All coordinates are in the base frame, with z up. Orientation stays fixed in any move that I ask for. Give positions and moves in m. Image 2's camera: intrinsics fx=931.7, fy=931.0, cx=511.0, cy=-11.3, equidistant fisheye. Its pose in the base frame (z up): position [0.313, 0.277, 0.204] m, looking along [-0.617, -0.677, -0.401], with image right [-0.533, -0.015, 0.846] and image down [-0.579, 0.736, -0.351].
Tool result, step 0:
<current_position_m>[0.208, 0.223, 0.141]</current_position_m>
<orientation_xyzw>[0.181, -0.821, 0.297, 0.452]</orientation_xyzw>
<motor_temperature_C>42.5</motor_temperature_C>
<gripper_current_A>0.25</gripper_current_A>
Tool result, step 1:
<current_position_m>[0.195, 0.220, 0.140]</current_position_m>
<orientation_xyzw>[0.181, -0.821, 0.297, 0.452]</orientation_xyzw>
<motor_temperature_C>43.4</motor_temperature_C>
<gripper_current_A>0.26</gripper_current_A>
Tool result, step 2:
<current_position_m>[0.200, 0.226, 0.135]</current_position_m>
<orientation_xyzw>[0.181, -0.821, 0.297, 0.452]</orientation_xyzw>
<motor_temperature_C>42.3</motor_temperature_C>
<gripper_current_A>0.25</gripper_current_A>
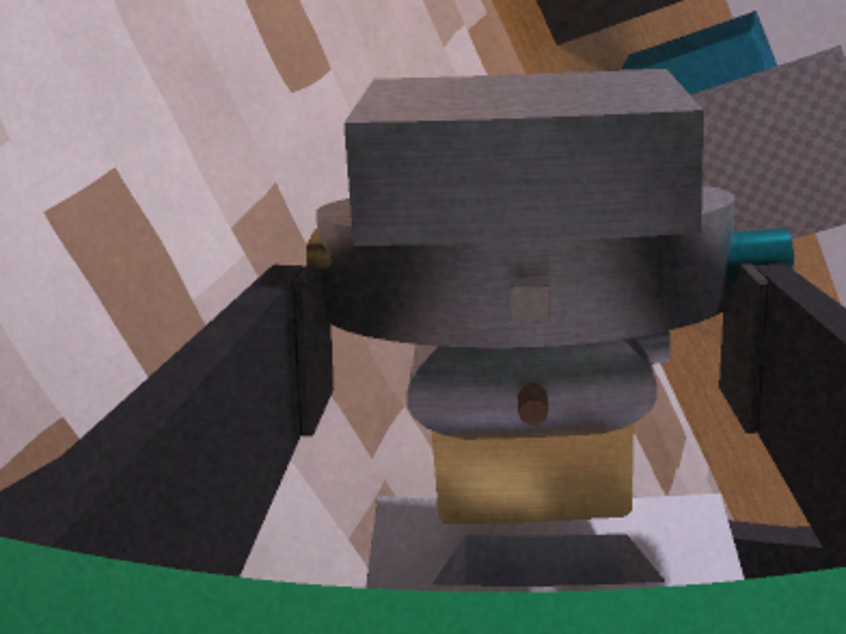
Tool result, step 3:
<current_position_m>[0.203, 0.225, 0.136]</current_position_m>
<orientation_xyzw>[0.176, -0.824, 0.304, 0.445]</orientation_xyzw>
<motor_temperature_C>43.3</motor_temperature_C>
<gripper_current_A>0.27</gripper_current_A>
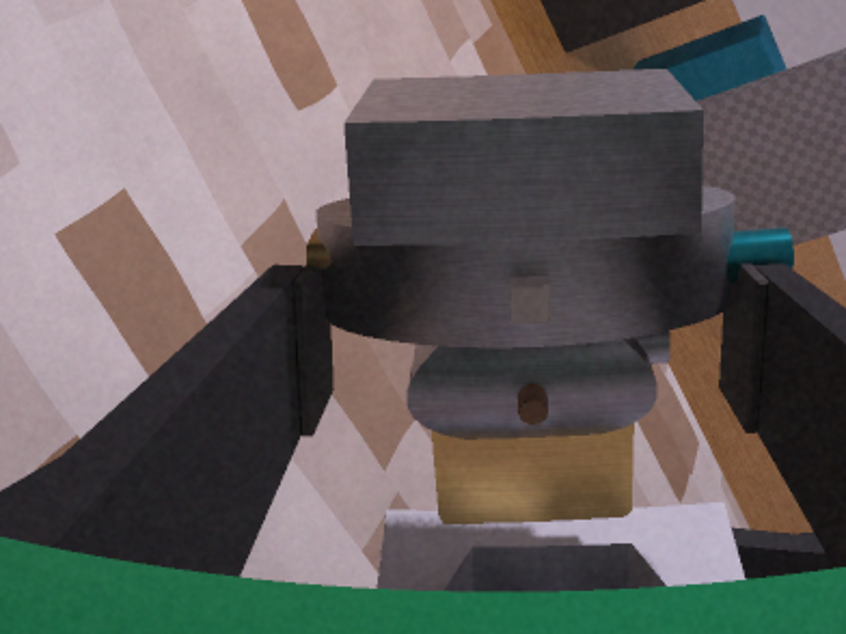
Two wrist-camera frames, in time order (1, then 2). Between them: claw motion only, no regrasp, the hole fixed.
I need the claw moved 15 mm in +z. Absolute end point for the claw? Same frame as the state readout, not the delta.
[0.203, 0.225, 0.151]

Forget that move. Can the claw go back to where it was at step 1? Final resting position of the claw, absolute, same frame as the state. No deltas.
[0.195, 0.220, 0.140]
